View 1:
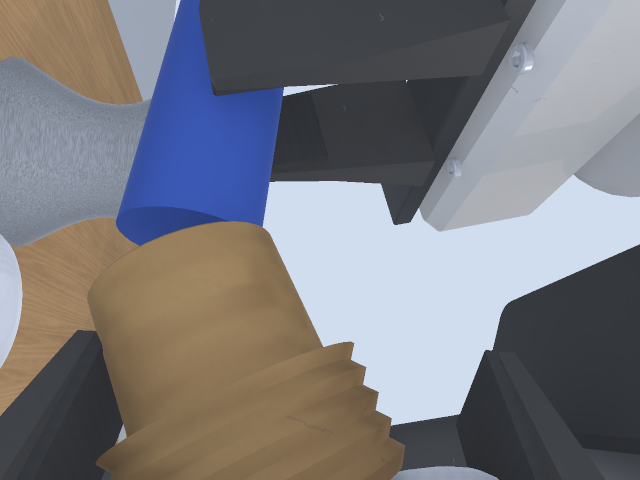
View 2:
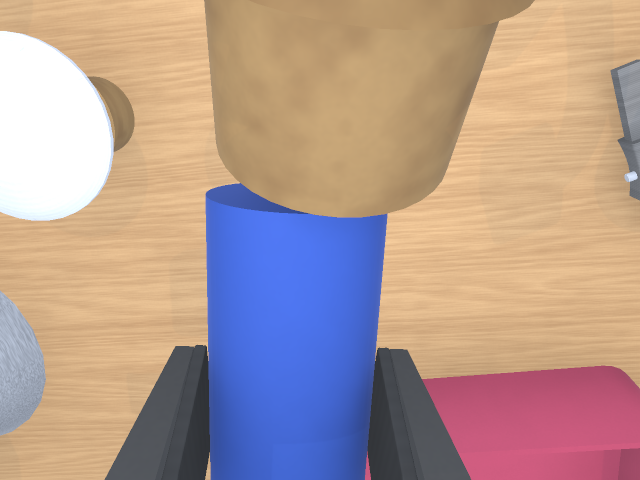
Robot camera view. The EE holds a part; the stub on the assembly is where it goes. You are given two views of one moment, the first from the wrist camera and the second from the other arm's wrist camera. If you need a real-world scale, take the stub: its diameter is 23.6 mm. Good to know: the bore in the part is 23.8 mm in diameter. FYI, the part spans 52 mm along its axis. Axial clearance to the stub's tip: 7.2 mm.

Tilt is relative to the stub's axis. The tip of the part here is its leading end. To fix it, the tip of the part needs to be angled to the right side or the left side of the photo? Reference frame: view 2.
It needs to be angled to the right side.
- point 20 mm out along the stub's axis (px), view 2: (303, 29)
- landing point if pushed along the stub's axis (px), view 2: (330, 198)
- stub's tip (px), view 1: (189, 239)
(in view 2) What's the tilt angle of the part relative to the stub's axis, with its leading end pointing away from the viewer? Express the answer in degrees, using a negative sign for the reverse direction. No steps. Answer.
30.5
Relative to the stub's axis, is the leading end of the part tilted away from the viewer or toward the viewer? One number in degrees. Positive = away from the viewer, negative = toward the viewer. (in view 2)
30.5
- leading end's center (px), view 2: (333, 140)
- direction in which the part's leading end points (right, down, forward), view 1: [-0.43, -0.83, 0.35]
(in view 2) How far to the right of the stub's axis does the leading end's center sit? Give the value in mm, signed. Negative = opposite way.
4
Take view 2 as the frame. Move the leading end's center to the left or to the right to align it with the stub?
left
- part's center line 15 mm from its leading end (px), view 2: (349, 15)
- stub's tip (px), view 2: (298, 194)
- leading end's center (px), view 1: (186, 272)
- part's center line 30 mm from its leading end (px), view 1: (260, 466)
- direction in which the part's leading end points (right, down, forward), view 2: [-0.09, 0.69, 0.71]
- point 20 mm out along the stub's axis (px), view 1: (163, 359)
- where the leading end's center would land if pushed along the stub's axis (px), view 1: (195, 230)
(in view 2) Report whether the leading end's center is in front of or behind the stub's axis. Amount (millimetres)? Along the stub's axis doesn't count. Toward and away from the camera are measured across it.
in front, 1 mm
